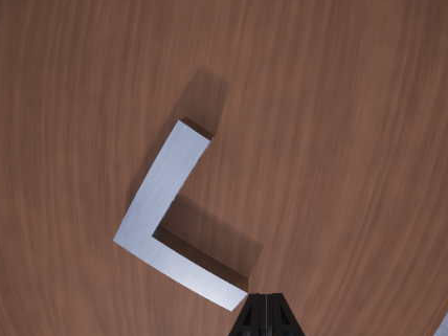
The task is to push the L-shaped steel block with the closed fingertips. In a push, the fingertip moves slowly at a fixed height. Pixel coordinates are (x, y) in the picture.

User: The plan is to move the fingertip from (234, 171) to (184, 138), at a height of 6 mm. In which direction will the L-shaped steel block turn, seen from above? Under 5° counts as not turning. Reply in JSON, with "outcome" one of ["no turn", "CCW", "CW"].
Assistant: {"outcome": "CCW"}

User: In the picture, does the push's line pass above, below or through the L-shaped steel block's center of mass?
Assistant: Above it

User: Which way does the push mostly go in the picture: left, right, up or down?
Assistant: left
